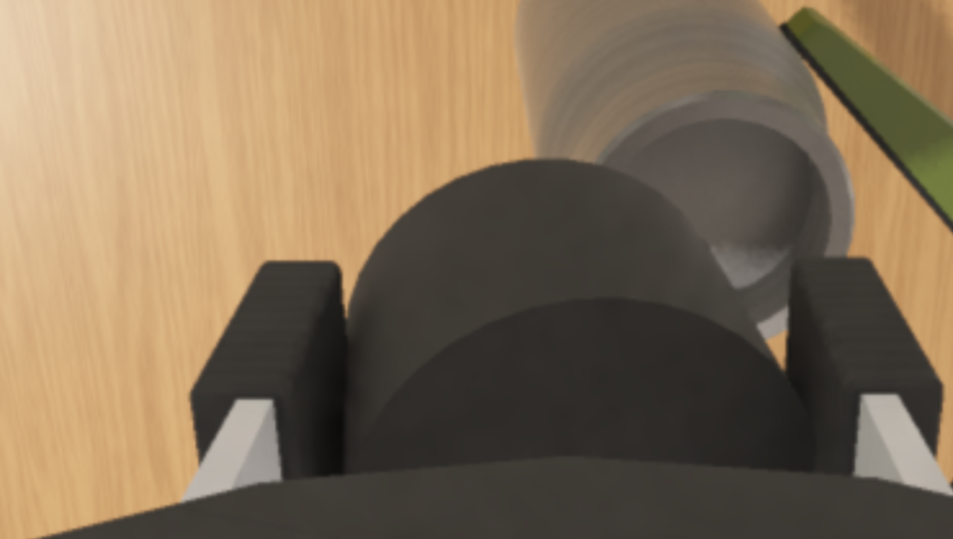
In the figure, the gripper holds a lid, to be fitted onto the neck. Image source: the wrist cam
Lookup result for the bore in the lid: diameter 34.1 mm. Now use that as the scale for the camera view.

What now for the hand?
Swing the lid's tail end 4° left and 2° away from the camera, pivoting on its leading end. Move the lid 21 mm right and 8 mm away from the camera. Then slide it straight on.
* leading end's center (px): [539, 344]
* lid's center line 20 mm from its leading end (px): [568, 446]
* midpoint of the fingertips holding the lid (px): [567, 397]
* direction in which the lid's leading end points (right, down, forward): [-0.14, -0.48, 0.86]
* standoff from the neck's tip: 29 mm
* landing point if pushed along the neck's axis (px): [521, 219]
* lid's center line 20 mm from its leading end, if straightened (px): [556, 458]
